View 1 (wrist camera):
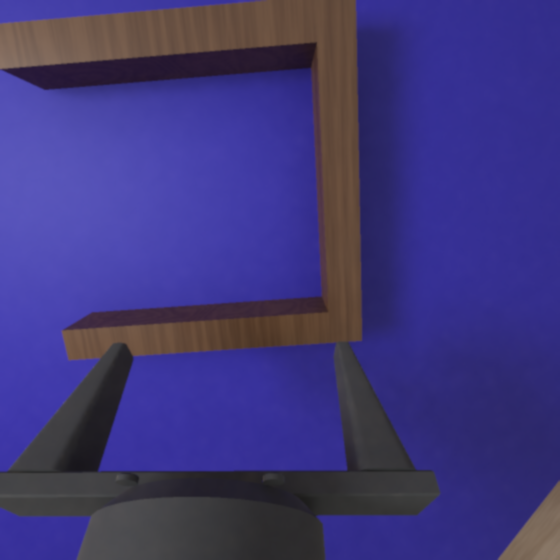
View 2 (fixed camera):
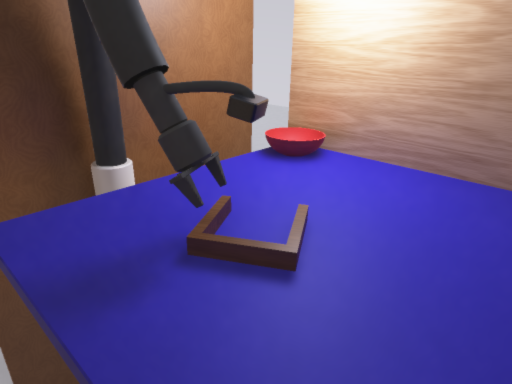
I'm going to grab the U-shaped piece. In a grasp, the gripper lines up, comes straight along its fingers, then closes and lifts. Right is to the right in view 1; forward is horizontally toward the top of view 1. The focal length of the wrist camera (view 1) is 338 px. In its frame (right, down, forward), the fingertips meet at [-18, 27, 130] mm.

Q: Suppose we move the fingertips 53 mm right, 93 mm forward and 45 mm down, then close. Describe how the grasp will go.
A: It's held firmly, and lifts cleanly.
